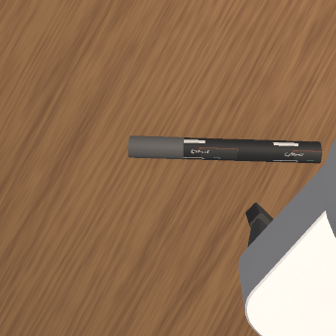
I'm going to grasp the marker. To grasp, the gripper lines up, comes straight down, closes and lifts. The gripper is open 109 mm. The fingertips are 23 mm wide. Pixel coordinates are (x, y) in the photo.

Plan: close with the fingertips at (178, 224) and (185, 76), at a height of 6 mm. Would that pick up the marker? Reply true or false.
true
